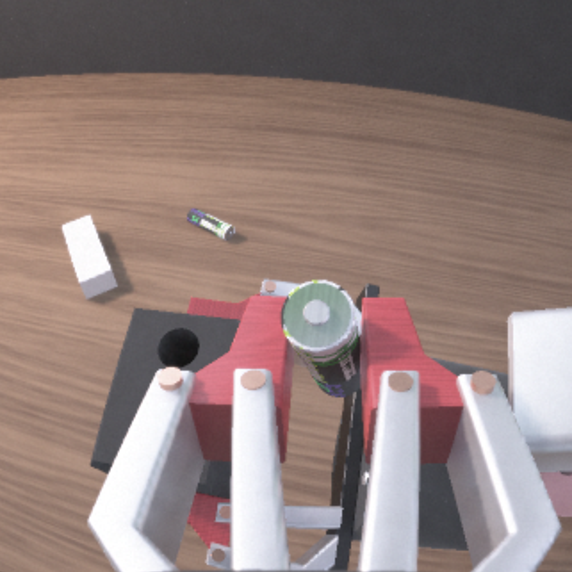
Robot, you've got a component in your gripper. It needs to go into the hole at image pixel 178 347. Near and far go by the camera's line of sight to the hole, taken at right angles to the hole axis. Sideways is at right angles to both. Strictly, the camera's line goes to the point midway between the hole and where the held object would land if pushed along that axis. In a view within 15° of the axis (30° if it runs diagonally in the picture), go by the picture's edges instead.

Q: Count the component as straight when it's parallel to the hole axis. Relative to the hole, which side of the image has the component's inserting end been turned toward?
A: Right
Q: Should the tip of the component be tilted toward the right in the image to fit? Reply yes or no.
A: no
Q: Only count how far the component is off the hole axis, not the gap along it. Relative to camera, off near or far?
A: Near
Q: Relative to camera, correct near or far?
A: Far
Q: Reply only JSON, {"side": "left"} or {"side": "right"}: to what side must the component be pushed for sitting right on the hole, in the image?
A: {"side": "left"}
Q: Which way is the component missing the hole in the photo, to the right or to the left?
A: It's missing it to the right.
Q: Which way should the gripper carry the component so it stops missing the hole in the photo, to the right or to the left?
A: It should carry it to the left.
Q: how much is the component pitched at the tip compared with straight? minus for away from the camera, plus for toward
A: -5°
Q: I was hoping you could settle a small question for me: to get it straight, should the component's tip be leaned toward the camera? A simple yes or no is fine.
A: Yes
